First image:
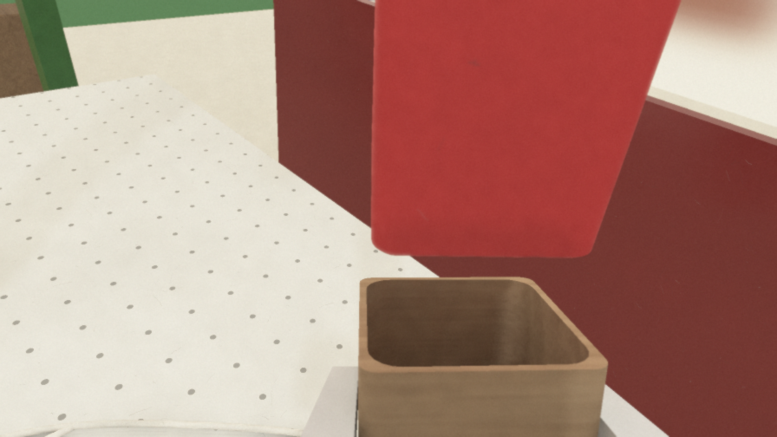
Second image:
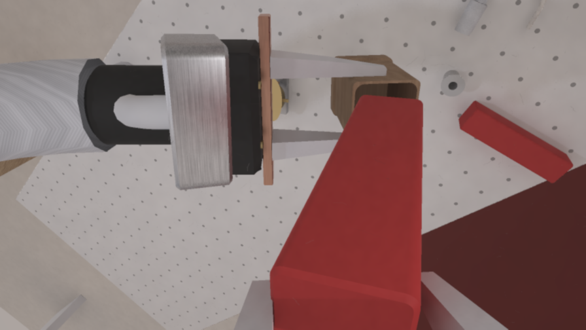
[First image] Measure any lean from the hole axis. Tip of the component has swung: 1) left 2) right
1

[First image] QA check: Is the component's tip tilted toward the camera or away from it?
The tip is tilted 21° away from the camera.

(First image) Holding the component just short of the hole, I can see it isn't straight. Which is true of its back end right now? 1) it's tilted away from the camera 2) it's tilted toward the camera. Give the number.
2

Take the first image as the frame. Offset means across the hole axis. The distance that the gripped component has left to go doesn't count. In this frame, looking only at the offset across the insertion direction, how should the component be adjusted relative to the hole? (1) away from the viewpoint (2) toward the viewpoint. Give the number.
1
